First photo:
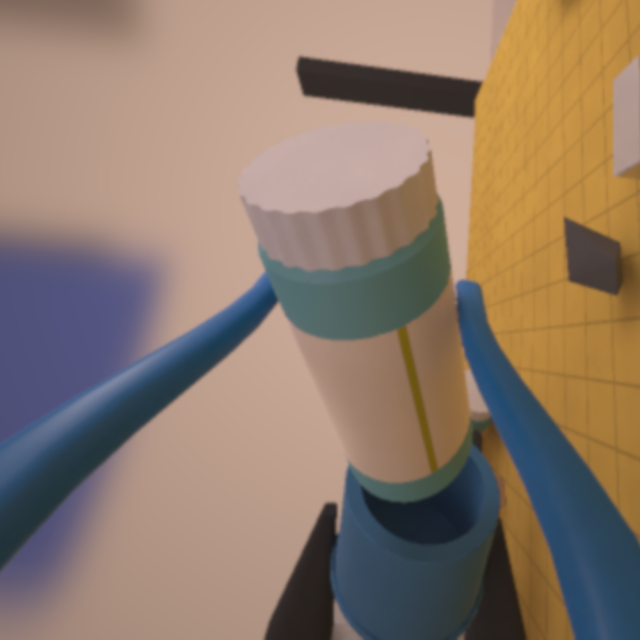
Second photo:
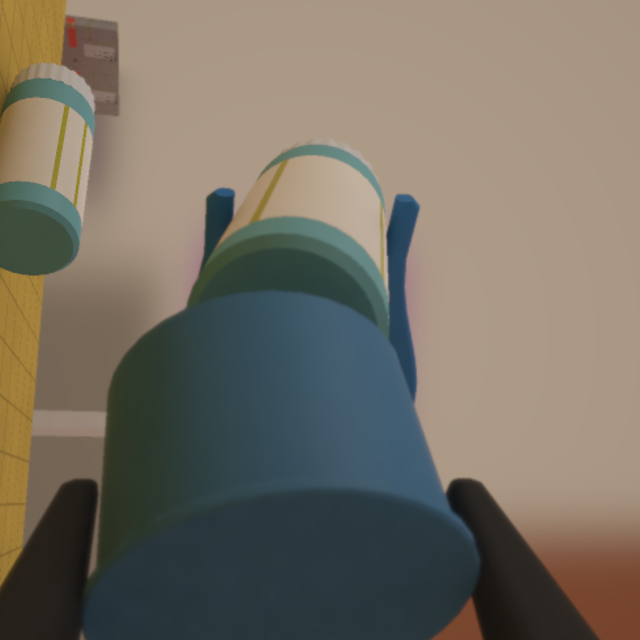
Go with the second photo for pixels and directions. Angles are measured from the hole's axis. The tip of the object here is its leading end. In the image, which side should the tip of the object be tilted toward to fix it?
Right

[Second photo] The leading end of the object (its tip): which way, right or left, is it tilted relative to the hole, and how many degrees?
Left, 12°

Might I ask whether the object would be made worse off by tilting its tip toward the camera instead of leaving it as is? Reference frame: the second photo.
Yes

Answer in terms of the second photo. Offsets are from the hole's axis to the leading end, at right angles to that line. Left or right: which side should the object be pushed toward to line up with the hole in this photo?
left
